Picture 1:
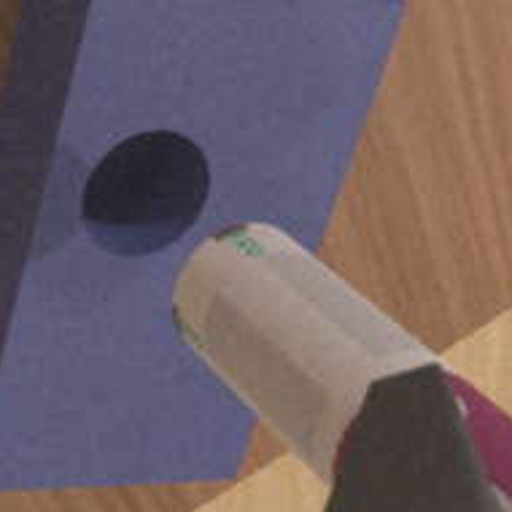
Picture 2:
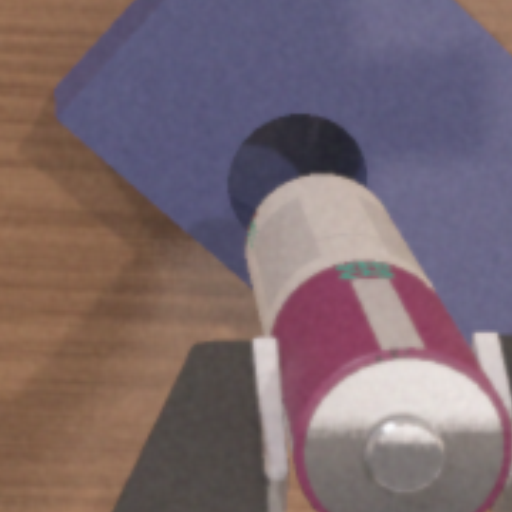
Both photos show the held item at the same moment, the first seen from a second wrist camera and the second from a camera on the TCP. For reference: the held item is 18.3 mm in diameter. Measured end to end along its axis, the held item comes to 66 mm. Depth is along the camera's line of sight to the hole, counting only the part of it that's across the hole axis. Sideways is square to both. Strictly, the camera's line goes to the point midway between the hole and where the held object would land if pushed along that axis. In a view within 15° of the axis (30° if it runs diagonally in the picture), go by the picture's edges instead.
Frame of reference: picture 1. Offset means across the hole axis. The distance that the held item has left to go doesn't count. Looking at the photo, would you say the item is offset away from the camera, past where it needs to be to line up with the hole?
No
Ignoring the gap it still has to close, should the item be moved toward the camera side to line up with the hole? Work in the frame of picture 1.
No
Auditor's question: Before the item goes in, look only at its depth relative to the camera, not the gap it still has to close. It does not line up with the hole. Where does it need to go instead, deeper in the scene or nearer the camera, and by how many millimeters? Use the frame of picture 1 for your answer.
Deeper in the scene, 2.1 mm
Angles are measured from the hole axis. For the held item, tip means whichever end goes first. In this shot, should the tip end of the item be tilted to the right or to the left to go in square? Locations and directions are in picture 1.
It should be tilted to the right.
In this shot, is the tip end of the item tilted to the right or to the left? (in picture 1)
It's tilted to the left.
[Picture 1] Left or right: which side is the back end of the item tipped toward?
Right
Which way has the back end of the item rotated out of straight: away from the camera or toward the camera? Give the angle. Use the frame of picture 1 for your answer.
Toward the camera, 4°
